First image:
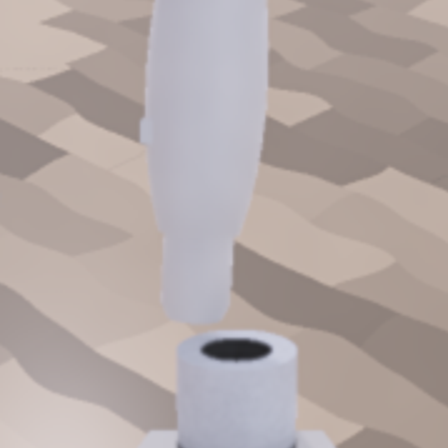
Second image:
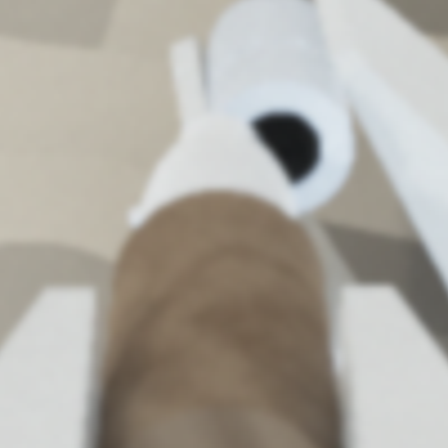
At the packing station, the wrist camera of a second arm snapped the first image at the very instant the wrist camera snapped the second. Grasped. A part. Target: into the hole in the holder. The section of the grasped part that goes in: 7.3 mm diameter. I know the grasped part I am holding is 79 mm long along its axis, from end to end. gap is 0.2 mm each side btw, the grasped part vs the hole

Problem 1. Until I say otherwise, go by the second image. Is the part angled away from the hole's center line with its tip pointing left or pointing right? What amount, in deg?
0.3 degrees left

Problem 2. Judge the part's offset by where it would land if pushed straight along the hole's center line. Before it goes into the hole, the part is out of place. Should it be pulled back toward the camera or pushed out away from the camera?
Pushed out

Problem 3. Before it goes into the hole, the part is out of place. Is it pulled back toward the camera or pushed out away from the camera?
Pulled back

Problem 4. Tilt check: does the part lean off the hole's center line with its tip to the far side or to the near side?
Far side

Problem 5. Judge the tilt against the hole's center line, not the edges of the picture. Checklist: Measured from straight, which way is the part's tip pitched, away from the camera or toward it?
The tip is pitched 7.7° away from the camera.

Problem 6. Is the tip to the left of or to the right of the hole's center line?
Left

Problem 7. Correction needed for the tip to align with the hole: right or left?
Right

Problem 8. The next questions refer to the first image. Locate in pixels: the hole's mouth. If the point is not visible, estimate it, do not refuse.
[236, 349]

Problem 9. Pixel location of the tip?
[194, 318]

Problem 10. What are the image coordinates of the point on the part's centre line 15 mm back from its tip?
[201, 174]

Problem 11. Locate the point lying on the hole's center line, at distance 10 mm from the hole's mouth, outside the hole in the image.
[236, 256]

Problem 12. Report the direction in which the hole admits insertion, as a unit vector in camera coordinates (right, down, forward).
[-0.01, 0.92, 0.38]

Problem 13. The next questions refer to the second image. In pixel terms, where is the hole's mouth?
[280, 149]

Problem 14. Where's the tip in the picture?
[218, 150]

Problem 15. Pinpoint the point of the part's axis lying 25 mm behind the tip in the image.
[218, 236]

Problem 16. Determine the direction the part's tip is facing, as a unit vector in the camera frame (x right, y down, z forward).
[-0.04, -0.29, 0.96]

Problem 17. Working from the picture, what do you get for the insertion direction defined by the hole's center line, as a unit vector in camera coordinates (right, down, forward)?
[-0.04, -0.42, 0.91]

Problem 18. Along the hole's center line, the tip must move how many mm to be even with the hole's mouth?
2 mm

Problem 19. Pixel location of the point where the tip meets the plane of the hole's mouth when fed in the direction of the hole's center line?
[218, 139]

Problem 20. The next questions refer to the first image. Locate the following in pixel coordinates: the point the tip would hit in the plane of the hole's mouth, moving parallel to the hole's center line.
[194, 339]
